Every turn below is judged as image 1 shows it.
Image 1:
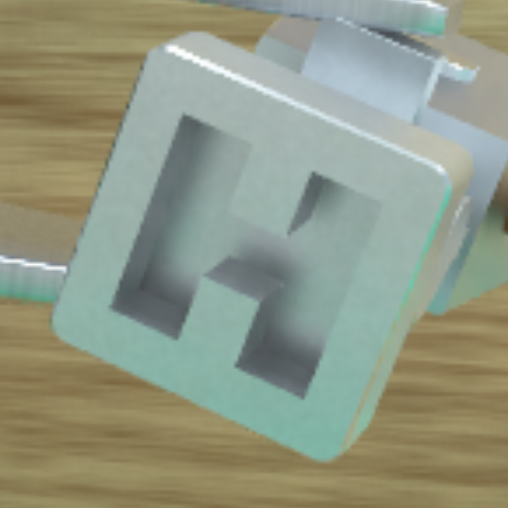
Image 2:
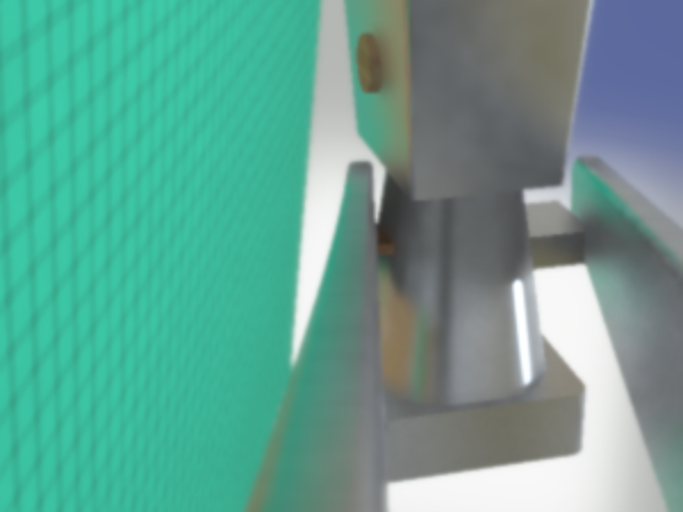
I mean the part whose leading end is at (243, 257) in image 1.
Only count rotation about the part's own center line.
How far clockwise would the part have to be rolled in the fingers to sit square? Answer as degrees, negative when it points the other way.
-14
